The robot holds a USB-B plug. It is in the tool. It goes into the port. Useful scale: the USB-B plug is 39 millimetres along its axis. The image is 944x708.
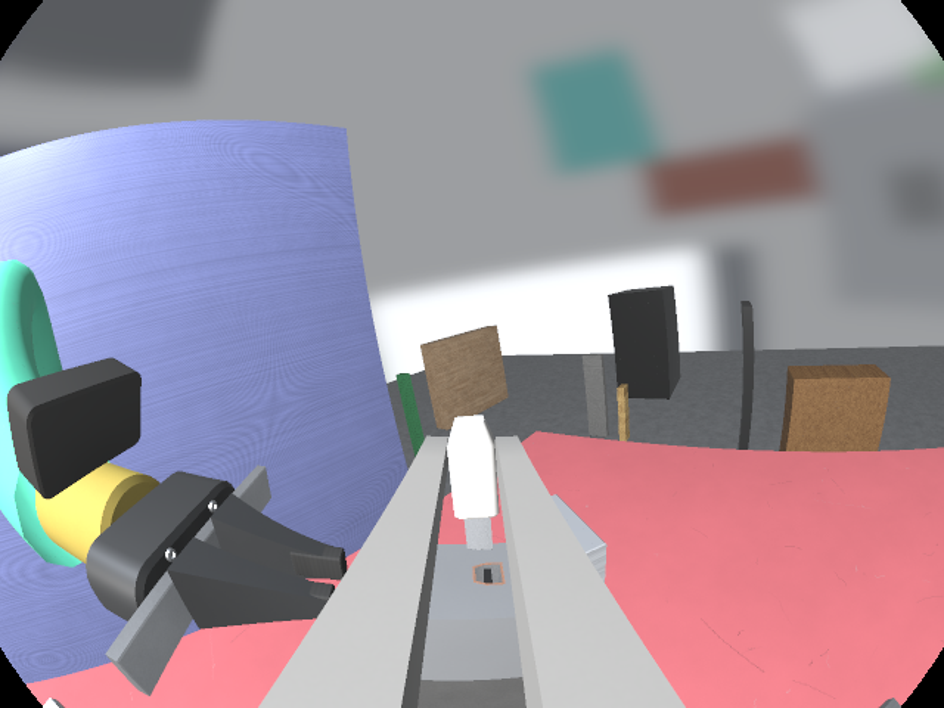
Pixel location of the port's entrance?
[488, 573]

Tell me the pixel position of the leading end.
[479, 542]

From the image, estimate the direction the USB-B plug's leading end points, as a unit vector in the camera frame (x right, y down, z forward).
[0.08, 0.99, 0.07]

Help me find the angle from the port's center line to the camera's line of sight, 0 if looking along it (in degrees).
45°

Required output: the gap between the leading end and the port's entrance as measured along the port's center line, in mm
12.2 mm

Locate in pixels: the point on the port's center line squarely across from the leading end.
[489, 545]

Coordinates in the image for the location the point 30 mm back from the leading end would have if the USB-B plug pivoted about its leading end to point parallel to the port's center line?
[480, 453]

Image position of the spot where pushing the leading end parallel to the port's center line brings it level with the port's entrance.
[479, 570]

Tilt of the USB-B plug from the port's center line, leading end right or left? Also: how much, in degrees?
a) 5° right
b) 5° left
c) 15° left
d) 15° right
a

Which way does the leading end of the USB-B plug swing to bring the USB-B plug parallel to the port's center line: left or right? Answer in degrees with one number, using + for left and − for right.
5

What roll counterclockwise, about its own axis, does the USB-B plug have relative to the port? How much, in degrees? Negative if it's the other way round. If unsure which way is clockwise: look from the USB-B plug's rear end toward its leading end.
-2

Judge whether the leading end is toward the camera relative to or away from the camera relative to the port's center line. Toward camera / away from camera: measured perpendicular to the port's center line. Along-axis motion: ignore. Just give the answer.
Away

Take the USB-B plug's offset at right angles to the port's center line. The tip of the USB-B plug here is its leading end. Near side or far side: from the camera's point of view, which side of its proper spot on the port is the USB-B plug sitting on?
Far side

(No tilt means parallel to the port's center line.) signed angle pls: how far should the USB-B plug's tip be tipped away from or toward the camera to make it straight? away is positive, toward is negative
+5°

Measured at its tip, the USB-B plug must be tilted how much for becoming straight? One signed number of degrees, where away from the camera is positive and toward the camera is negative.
+5°
